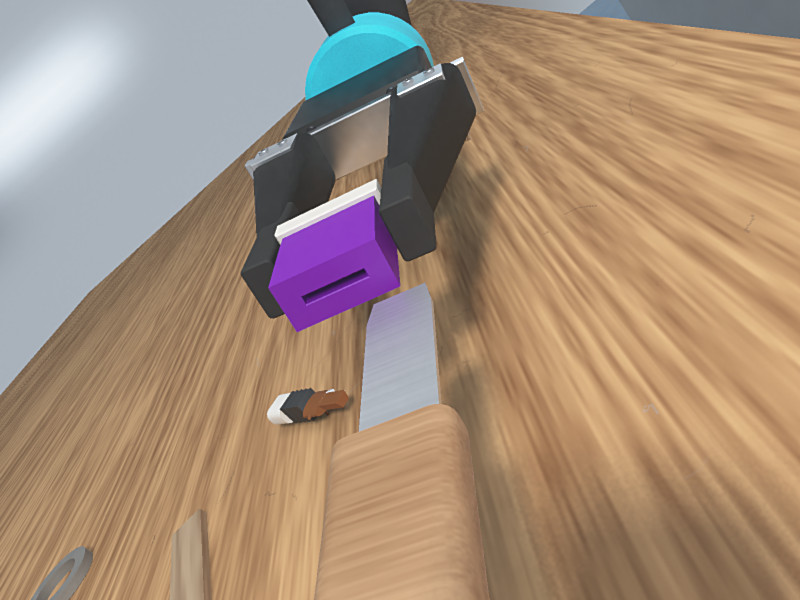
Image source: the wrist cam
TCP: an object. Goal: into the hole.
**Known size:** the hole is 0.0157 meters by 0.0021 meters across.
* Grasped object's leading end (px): (399,294)
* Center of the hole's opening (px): (334,287)
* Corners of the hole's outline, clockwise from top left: (301,297), (364,268), (368,276), (306,304)
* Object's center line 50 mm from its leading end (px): (399,457)
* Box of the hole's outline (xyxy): [301, 268, 368, 304]
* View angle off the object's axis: 30°
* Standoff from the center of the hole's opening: 4.7 mm
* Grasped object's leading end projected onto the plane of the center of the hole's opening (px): (398,284)
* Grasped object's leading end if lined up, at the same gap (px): (333,296)
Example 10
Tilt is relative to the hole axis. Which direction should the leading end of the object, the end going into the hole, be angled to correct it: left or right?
left
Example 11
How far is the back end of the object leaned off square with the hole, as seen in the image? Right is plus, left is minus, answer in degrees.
-2°
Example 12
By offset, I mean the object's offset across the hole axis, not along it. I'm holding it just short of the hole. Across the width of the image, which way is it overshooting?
To the right.
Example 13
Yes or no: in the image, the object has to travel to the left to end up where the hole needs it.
Yes
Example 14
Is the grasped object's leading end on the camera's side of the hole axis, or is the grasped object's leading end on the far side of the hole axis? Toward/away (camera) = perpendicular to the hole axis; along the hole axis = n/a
Camera's side
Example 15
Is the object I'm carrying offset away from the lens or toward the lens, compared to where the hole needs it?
It's offset toward the lens.
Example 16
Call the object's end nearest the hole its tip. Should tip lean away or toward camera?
away
